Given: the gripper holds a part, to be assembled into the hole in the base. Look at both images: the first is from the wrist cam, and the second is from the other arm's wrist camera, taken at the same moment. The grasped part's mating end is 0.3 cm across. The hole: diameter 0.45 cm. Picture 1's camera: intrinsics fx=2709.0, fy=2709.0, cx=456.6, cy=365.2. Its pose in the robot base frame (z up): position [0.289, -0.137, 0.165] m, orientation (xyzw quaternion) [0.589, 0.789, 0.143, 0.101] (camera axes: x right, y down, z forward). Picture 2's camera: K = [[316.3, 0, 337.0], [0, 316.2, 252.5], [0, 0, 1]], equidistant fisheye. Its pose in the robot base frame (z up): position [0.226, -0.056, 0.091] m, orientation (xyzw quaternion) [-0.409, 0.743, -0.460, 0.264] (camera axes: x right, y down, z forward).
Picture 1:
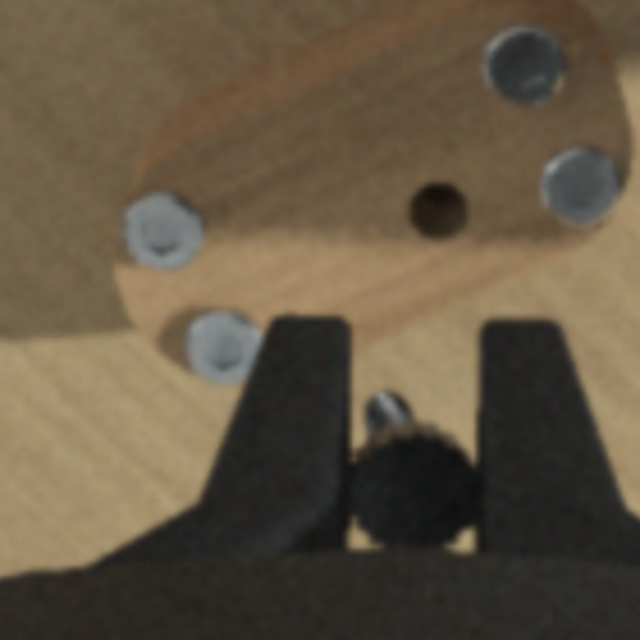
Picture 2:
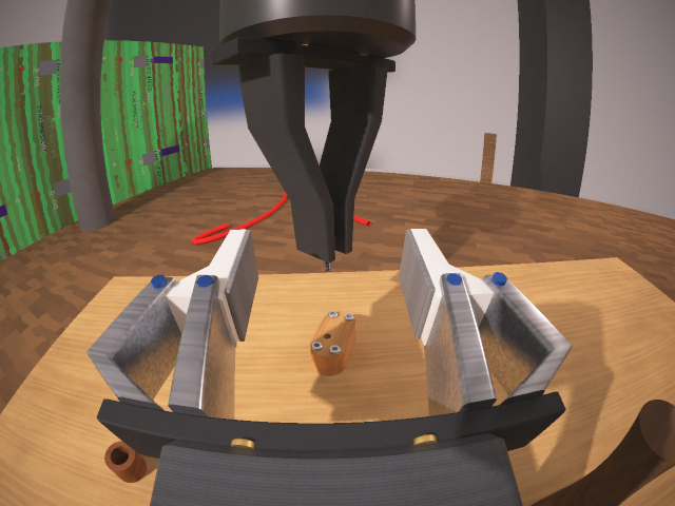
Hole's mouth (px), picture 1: (438, 211)
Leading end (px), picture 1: (386, 413)
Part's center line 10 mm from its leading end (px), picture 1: (403, 462)
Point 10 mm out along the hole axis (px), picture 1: (439, 252)
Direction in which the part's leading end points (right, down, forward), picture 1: [-0.12, -0.26, 0.96]
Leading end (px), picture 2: (328, 270)
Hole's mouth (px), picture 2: (327, 336)
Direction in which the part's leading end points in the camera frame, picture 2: [0.02, 0.83, 0.56]
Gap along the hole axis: 40.3 mm
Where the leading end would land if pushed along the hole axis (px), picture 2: (330, 333)
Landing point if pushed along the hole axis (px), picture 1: (394, 216)
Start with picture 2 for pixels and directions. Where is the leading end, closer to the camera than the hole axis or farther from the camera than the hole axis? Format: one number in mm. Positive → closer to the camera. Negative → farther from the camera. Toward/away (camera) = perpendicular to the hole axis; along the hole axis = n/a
-2.6
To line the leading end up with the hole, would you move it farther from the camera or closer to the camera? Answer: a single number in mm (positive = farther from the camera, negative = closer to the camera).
-2.6
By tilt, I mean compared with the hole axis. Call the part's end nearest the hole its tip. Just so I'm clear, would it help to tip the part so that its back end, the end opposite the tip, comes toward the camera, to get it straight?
No
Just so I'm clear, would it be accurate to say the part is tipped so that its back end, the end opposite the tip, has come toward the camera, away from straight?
Yes
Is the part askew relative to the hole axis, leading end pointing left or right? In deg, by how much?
1 degree right
